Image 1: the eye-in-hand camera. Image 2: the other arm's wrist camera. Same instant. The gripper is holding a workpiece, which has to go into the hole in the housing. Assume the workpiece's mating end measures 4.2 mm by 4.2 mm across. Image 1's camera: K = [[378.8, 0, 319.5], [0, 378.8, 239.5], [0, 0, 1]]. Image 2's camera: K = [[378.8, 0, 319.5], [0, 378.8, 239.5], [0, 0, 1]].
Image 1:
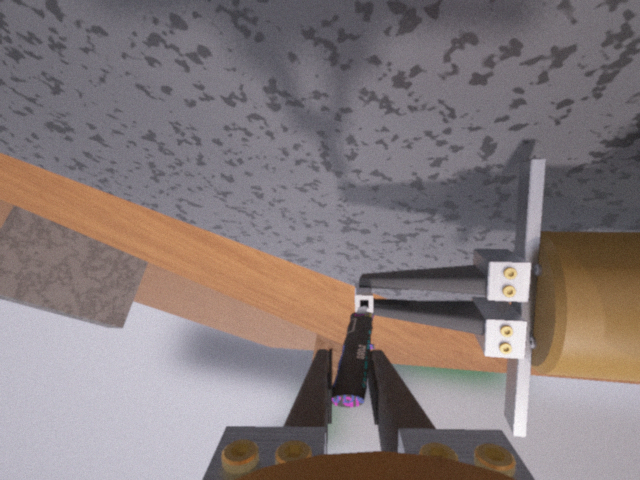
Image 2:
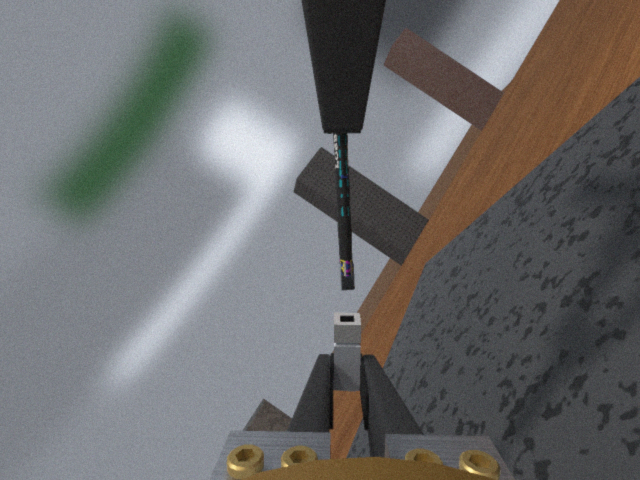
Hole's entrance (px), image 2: (347, 318)
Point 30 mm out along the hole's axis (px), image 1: (367, 328)
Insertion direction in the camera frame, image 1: [0.08, -0.15, 0.99]
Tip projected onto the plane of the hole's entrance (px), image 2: (346, 317)

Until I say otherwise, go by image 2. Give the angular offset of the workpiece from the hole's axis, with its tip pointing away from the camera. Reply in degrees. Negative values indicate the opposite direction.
-6

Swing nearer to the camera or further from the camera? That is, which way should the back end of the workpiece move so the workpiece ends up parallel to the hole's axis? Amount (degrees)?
6 degrees nearer
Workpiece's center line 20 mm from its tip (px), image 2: (344, 223)
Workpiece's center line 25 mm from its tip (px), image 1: (358, 335)
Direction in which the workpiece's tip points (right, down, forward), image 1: [0.18, -0.20, 0.96]
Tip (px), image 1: (362, 311)
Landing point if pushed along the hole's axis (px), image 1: (362, 304)
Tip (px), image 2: (347, 288)
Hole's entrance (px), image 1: (364, 304)

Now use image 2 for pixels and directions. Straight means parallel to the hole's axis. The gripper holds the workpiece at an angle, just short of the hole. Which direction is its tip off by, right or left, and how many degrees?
Right, 3 degrees
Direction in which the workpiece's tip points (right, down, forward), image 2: [0.06, 0.99, 0.16]
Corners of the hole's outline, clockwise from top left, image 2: (339, 315), (353, 315), (354, 322), (340, 321)
